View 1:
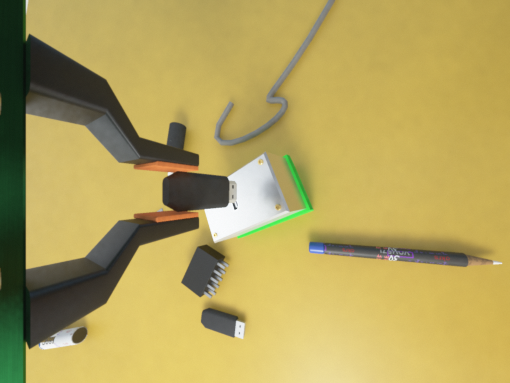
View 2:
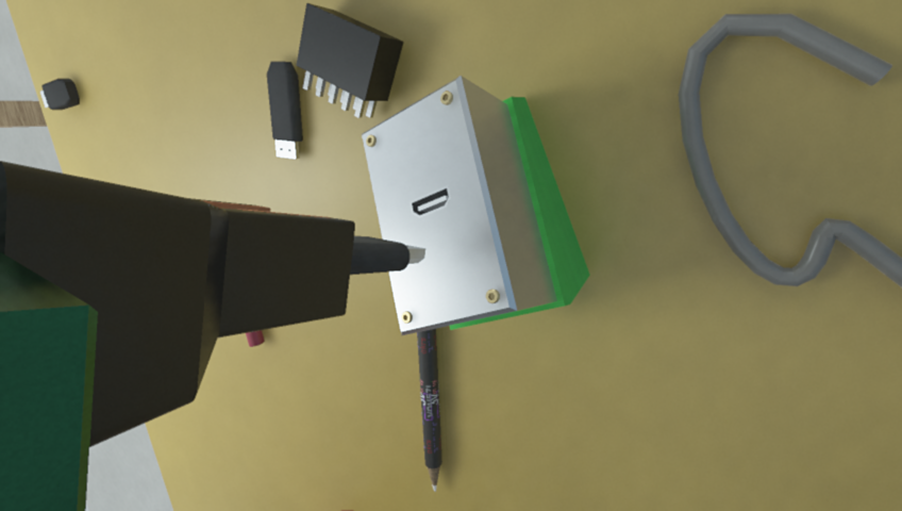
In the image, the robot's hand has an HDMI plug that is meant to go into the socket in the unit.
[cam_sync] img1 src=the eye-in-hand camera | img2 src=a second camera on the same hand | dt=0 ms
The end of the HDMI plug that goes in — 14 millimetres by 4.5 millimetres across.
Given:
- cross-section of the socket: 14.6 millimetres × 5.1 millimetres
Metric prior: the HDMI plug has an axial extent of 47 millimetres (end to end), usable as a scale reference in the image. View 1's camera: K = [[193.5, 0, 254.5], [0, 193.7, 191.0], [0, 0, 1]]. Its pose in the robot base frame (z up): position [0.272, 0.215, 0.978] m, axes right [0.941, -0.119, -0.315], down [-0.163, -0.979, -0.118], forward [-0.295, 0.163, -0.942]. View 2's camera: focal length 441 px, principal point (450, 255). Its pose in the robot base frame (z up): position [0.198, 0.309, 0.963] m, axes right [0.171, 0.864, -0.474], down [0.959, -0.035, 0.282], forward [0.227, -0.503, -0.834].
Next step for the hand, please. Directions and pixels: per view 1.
Turn the HDMI plug 24 degrees anticlockwise, as seen from its back end. Move the HDMI plug 5.9 mm toward the bottom of the picture and 15.2 mm away from the viewer. Then guide it straight in.

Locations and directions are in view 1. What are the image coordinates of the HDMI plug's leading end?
(234, 191)

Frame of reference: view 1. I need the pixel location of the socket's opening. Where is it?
(233, 200)

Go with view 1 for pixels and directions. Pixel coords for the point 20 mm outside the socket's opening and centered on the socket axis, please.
(214, 201)

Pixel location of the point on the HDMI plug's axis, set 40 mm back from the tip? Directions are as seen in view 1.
(180, 191)

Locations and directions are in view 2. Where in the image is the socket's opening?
(430, 203)

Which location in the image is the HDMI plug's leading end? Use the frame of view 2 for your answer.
(405, 252)

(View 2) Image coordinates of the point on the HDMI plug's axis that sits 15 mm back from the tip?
(367, 253)

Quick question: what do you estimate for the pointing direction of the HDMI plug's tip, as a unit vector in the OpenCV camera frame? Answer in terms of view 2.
[0.56, -0.02, 0.83]

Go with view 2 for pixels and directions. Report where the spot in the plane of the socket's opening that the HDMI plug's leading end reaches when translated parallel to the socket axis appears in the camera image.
(440, 252)

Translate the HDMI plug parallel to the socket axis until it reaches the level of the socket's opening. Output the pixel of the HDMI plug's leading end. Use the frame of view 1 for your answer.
(249, 191)
